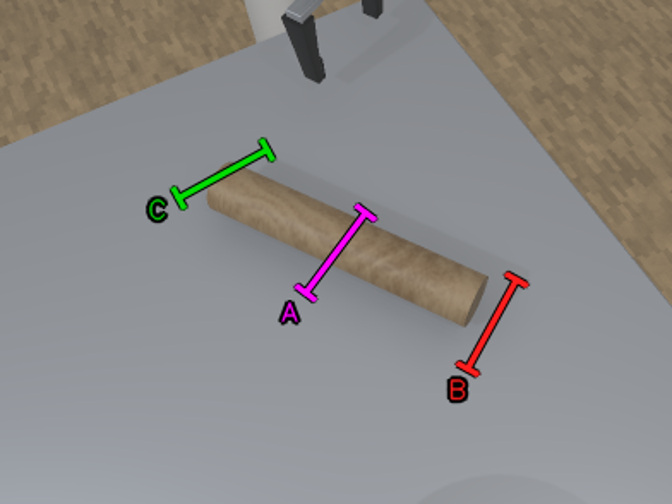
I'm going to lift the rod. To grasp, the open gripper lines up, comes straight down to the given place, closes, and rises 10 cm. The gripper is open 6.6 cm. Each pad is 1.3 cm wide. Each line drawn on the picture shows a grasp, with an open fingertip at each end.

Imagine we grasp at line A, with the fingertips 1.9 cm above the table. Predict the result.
It's held firmly, and lifts cleanly.
